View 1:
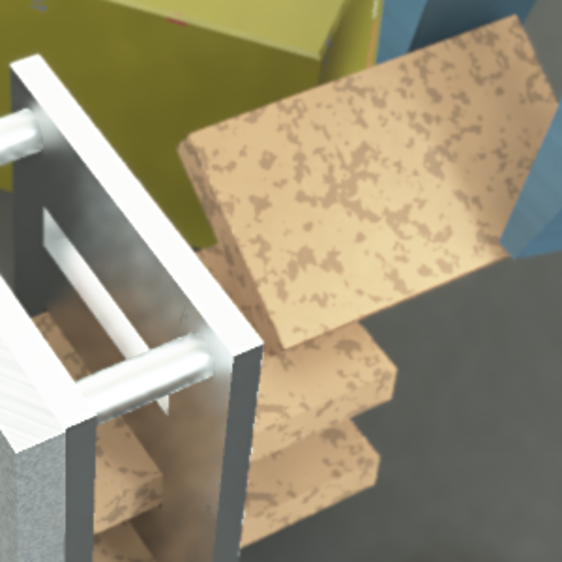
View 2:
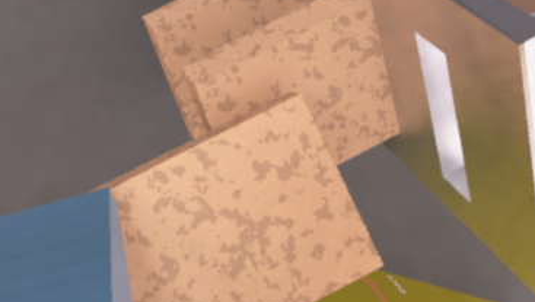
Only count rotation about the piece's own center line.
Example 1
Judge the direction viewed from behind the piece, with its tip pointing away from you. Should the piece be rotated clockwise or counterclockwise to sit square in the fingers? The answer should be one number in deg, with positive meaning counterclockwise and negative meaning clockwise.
-31
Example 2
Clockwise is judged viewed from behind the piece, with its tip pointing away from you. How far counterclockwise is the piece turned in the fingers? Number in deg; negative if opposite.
31
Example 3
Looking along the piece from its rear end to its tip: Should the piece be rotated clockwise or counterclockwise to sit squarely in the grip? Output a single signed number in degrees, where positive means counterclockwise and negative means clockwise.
-31
